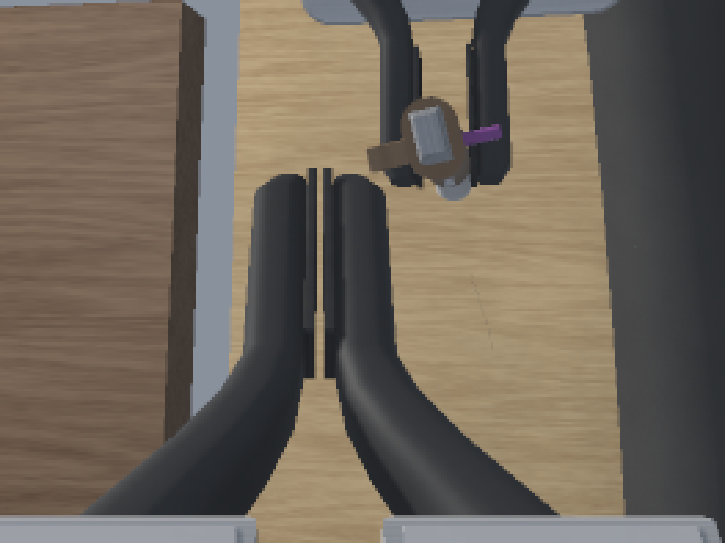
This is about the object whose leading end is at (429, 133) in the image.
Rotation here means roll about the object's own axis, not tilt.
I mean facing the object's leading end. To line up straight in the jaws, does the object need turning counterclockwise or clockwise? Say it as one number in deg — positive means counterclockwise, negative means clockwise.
-11.3

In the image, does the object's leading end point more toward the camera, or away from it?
toward
